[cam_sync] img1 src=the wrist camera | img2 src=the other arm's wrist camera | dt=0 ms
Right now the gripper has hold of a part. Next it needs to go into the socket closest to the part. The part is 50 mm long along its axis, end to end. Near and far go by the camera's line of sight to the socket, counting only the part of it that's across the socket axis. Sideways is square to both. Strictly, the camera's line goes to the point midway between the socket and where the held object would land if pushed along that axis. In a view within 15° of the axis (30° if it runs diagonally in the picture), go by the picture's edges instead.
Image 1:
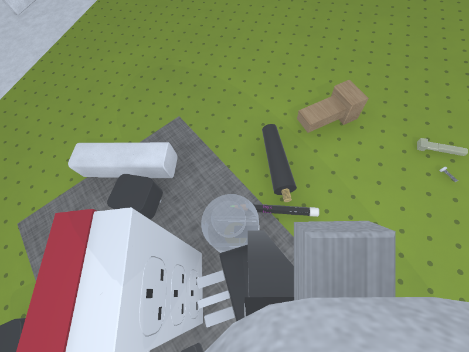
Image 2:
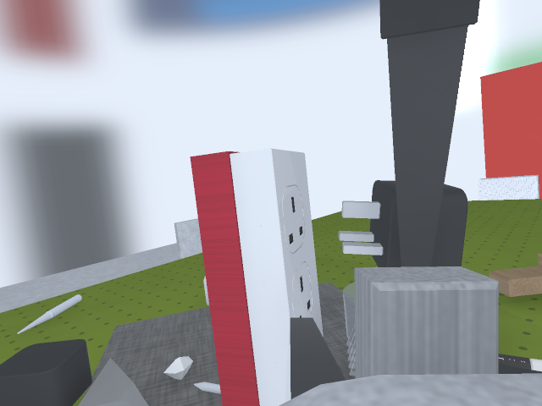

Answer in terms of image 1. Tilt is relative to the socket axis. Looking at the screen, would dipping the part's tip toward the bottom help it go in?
No

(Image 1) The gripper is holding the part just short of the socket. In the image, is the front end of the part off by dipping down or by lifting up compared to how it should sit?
down

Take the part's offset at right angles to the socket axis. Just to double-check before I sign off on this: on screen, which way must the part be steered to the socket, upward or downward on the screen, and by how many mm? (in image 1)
Upward, 7 mm

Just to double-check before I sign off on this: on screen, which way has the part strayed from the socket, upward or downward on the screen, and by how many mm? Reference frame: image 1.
Downward, 7 mm

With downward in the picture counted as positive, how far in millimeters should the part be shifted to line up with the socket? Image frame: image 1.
-7 mm

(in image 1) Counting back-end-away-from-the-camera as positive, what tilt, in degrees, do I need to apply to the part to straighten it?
-8 degrees

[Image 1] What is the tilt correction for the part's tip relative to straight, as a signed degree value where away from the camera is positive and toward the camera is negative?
+8°
